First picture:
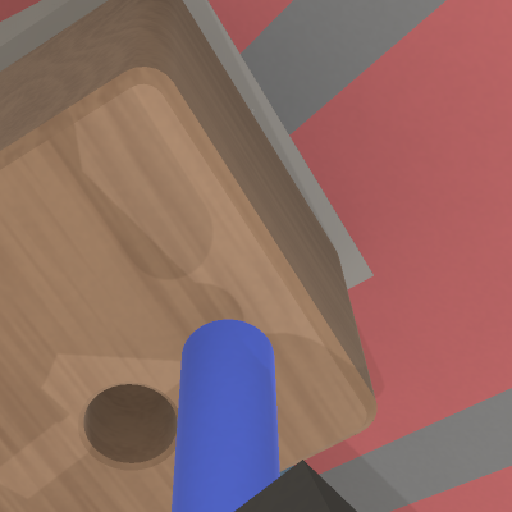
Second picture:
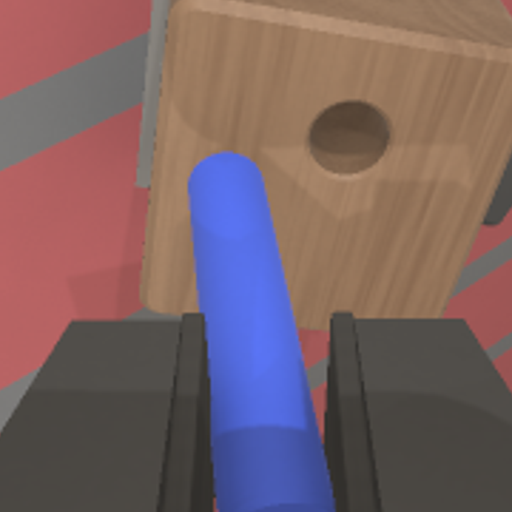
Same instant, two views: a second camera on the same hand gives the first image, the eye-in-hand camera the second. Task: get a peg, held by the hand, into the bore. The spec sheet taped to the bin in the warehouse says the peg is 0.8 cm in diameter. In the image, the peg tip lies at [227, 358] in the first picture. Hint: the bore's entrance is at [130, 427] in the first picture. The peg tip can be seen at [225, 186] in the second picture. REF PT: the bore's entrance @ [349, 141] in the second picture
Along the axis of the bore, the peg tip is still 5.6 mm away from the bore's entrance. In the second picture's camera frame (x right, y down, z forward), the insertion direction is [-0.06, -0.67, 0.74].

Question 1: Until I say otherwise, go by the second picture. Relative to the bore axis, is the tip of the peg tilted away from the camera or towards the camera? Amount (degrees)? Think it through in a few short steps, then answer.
Tip at [225, 186]
30 mm back along its center line: [256, 381]
If it were straight, that would be at [230, 389]
The difference has a component of 3.9 px towards the camera
At about 8.92 px/mm, that's 3.9 / 8.92 = 0.4 mm
Its rear end leans asin(0.4 / 30) = 1° that way, so its tip points away from the camera
So: 1° away

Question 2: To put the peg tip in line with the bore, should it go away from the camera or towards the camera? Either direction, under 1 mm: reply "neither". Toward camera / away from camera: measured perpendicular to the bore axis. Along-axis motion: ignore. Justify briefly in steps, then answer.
The second picture: tip at [225, 186], bore at [349, 141]
The first picture: tip at [227, 358], bore at [130, 427]
Let g be the gap along the axis, d the offset away from the second picture's camera, and s the offset to the right in the second picture
s ≈ -13.8 mm
In the second picture it looks 1.1 mm out along the axis: 0.5 g + 0.86 d + 0.12 s = 1.1
In the first picture it looks -6.5 mm out along the axis: 0.54 g - 0.49 d + 0.68 s = -6.5
Solving: g = 5.4 mm, d = 0.1 mm
So: neither

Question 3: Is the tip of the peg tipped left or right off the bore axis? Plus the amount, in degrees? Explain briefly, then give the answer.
Tip at [225, 186]
30 mm back along its center line: [256, 381]
If it were straight, that would be at [230, 389]
The difference has a component of 26.7 px right
At about 12.58 px/mm, that's 26.7 / 12.58 = 2.1 mm
Its rear end leans asin(2.1 / 30) = 4° that way, so its tip points left
So: 4° left

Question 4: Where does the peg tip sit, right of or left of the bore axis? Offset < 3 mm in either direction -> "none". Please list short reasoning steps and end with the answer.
Tip at [225, 186], bore at [349, 141]
Gap along the axis ≈ 5.6 mm
Pushed straight in, it lands at [225, 159]
Its miss has a component of 125.5 px left
Scale that way ≈ 9.07 px/mm
Offset = 125.5 / 9.07 = 13.8 mm
So: Left
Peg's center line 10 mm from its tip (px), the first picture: [227, 427]
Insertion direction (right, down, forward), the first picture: [0.04, -0.51, 0.86]
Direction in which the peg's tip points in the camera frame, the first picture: [0.07, -0.57, 0.82]
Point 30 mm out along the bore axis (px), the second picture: [392, 320]
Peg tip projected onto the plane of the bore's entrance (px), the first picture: [226, 328]

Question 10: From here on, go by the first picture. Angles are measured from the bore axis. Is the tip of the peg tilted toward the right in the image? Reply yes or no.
yes

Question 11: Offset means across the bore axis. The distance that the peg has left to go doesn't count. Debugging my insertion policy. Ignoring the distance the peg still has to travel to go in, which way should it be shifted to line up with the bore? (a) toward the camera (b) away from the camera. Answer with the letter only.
b

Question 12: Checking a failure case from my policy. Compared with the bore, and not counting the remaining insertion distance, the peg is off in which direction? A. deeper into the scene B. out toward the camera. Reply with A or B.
B
